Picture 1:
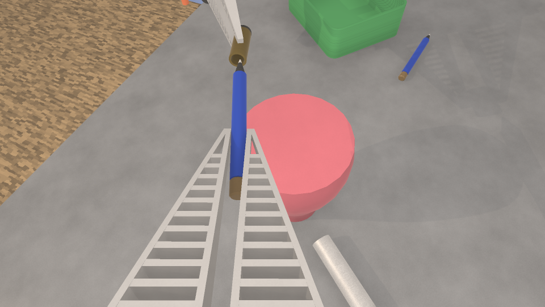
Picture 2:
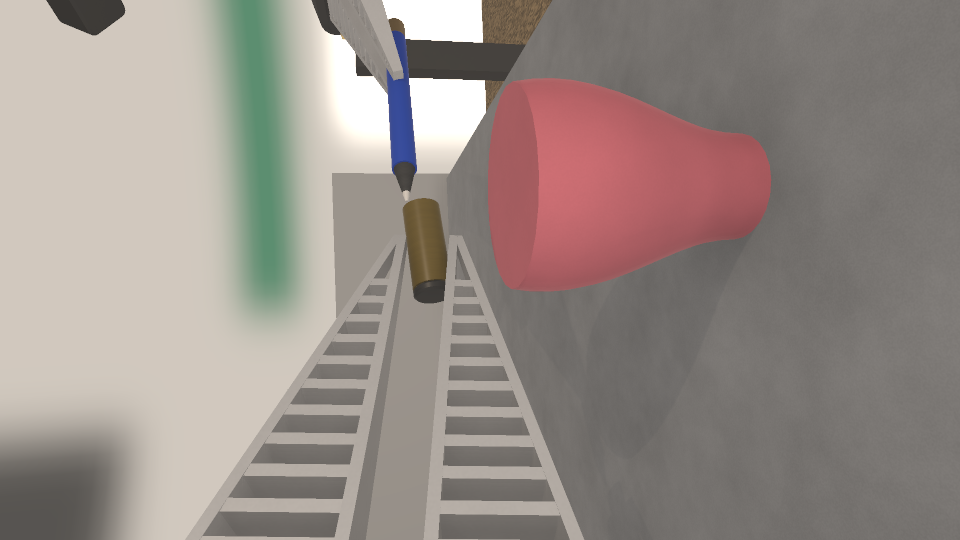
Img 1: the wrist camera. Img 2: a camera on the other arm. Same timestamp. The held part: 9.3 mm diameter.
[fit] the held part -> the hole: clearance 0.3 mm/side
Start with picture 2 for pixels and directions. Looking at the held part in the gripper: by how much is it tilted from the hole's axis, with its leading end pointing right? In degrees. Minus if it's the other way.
-3
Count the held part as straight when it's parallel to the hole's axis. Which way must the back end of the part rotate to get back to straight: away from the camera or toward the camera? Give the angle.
Toward the camera, 7°
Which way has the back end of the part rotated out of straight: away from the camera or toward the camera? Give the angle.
Away from the camera, 7°
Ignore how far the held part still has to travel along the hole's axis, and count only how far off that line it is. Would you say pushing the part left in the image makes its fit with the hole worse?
Yes
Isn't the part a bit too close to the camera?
No
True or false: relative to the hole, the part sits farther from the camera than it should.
True
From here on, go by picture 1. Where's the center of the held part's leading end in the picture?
(240, 60)
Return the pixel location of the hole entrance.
(237, 59)
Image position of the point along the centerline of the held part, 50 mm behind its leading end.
(239, 116)
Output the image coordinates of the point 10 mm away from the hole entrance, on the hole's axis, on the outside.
(235, 69)
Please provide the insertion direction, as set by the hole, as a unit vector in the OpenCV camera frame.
[0.07, -0.82, 0.57]
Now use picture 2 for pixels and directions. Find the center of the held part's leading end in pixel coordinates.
(406, 201)
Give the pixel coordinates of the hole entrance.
(421, 208)
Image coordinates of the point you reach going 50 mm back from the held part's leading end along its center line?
(400, 106)
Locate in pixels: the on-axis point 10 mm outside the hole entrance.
(417, 184)
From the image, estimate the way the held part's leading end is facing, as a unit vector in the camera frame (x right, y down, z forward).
[0.13, 0.84, -0.53]
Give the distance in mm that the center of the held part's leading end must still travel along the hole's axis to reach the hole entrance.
5 mm
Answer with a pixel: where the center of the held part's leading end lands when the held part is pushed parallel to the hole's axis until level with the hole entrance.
(408, 214)
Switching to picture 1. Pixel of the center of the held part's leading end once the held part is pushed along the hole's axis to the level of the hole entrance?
(241, 55)
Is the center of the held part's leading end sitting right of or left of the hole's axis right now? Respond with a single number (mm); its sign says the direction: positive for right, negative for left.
2
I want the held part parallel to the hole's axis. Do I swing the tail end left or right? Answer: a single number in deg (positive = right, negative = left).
-7
